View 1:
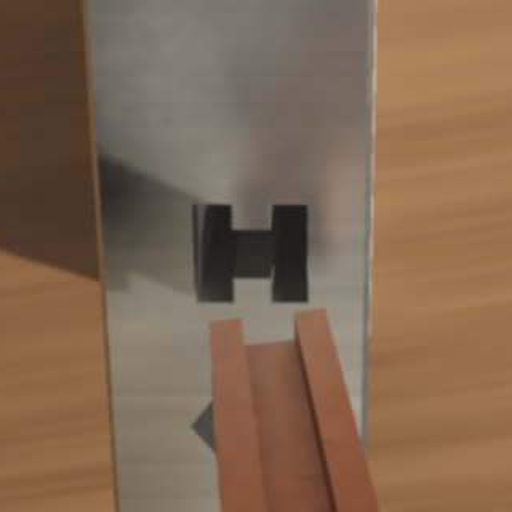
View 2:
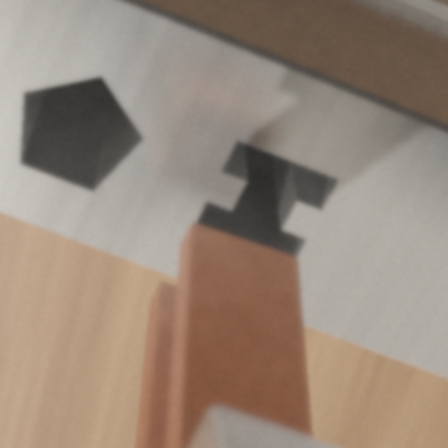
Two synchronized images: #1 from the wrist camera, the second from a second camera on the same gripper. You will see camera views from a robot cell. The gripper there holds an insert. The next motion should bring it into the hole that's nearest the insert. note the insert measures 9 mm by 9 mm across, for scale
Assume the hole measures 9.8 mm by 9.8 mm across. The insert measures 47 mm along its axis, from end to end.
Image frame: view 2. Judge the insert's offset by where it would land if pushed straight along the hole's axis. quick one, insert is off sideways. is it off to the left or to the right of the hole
to the left
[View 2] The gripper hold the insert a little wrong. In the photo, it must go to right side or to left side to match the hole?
Right side
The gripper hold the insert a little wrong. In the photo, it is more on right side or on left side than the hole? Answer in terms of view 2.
Left side
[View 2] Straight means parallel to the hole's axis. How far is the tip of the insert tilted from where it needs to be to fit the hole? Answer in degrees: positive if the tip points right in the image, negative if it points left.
+2°
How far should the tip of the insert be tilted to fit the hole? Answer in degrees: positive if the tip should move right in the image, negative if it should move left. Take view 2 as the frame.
-2°
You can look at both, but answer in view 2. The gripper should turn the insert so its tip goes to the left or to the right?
So the tip goes to the left.
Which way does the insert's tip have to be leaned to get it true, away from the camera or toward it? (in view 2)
Away
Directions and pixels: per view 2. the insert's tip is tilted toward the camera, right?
yes
